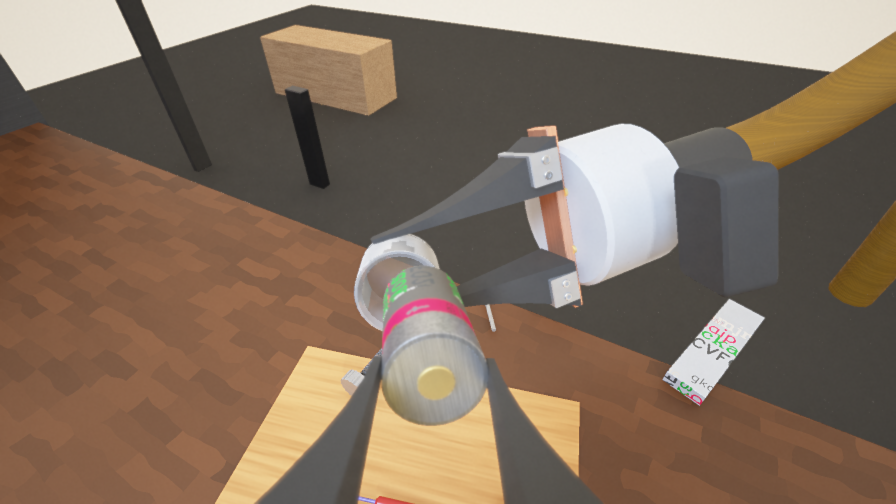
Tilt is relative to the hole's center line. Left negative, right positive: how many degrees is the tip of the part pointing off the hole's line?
-2°
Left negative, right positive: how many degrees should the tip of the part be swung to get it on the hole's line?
2°
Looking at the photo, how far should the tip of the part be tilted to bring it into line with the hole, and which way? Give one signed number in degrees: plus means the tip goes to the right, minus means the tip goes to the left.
2°
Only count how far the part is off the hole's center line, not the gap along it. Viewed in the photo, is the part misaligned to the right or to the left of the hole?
Right
